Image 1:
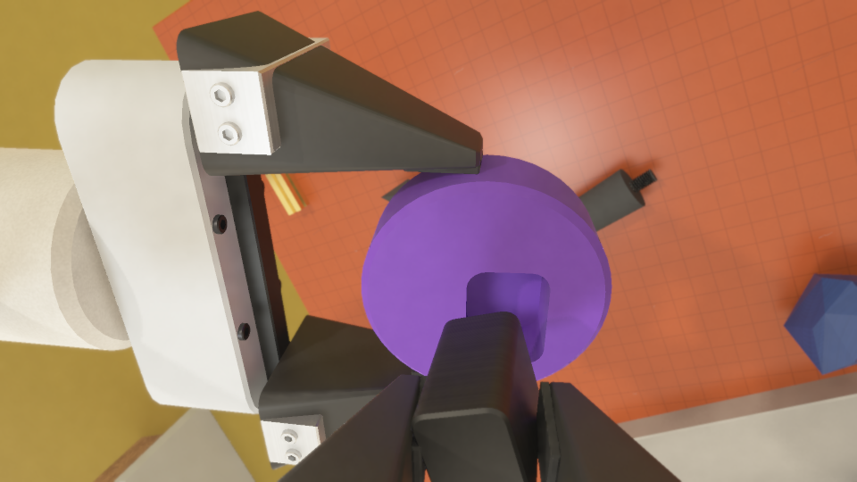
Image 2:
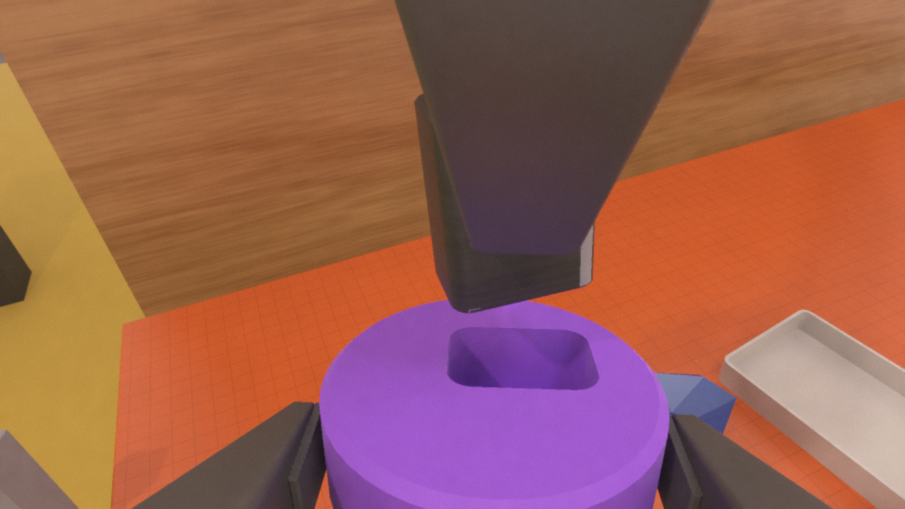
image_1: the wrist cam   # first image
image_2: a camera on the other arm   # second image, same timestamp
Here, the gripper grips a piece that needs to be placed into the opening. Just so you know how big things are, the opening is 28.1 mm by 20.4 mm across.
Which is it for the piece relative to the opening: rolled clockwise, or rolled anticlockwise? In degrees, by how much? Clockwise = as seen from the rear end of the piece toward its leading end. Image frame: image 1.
Anticlockwise, 17 deg

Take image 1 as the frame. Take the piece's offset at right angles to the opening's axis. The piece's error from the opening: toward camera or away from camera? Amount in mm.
Toward camera, 3.1 mm.

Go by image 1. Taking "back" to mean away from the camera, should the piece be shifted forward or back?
back

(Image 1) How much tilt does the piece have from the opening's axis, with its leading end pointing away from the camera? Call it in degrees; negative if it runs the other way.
+6

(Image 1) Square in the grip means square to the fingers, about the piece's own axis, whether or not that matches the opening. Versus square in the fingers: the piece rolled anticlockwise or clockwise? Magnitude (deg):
Anticlockwise, 17 deg

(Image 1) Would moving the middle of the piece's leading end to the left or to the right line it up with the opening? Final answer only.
Right

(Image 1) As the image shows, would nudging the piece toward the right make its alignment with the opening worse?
No

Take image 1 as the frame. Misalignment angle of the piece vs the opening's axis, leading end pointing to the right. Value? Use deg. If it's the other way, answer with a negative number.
+7

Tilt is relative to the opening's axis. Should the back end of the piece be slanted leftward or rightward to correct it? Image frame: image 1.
It should be slanted rightward.
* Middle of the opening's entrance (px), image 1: [506, 320]
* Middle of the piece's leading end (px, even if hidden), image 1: [492, 361]
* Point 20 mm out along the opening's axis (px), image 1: [510, 374]
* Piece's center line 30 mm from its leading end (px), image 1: [474, 465]
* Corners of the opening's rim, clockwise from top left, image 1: [466, 271], [552, 274], [542, 364], [464, 361]
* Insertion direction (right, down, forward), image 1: [0.08, -0.48, 0.88]
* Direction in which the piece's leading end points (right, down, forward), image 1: [0.21, -0.39, 0.90]
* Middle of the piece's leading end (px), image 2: [511, 275]
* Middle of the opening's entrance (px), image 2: [520, 355]
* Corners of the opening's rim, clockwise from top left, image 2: [450, 326], [584, 330], [603, 391], [444, 385]
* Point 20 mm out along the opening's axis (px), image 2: [526, 261]
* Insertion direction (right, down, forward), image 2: [0.00, 0.91, 0.40]
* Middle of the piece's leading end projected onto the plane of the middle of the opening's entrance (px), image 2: [506, 367]
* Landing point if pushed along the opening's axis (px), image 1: [490, 310]

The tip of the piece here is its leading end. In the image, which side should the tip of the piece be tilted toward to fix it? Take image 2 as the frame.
Left

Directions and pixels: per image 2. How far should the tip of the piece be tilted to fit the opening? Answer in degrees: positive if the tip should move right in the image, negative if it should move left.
-4°
